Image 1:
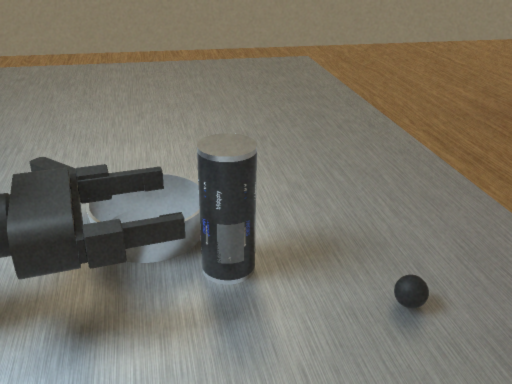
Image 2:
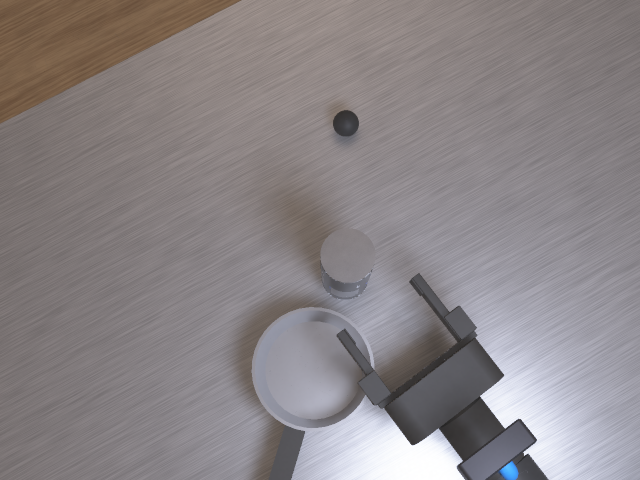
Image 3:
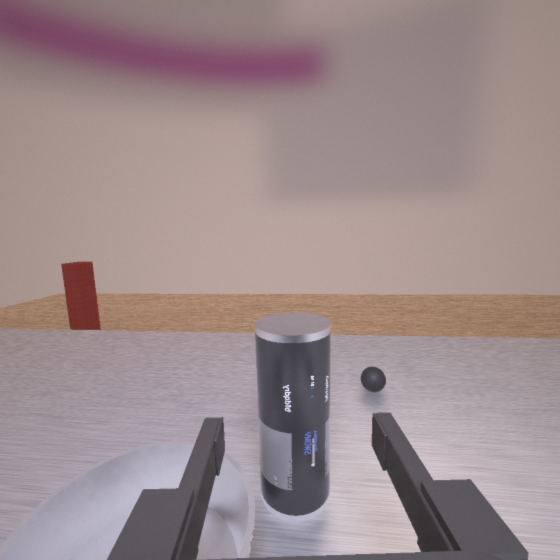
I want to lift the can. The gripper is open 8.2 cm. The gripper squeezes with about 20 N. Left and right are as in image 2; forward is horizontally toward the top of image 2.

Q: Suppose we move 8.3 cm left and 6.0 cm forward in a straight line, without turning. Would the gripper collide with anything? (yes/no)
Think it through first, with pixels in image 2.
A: Path of the gripper's tip: (377, 304) to (294, 246)
Height above the table: 8.7 cm to 8.7 cm
After 4.9 cm, a finger hits the can at (369, 254).
Answer: yes
